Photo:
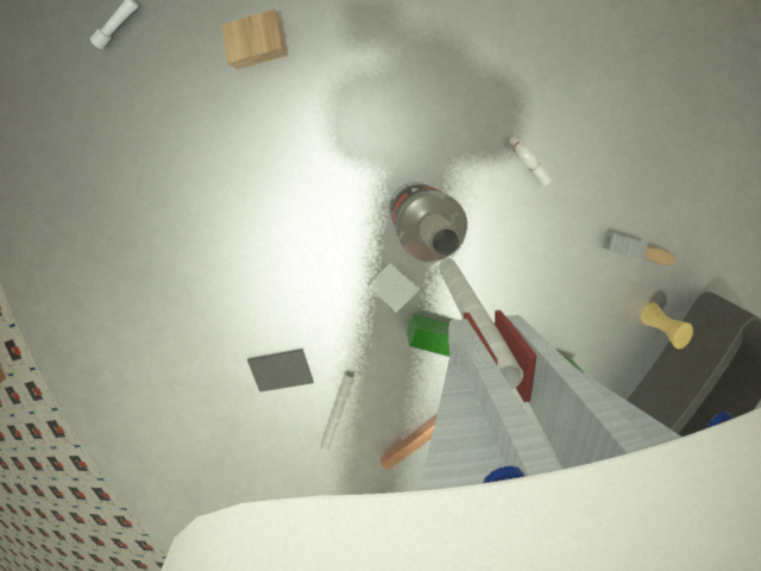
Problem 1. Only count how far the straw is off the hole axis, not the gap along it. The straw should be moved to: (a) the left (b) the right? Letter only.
a
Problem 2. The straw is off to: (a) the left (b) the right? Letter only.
b
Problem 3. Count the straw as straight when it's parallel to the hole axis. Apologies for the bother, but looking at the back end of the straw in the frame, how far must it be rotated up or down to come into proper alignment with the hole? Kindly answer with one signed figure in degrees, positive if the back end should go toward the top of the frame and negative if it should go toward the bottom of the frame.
+3°
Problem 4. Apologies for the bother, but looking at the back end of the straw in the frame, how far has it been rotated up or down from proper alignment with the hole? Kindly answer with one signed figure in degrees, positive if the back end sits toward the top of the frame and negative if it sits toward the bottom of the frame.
-3°
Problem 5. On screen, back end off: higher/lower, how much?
Lower, 3°
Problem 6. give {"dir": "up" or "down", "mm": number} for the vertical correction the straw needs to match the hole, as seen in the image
{"dir": "up", "mm": 10.1}
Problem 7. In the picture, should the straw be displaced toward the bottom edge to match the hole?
No
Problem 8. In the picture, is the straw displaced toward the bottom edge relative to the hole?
Yes
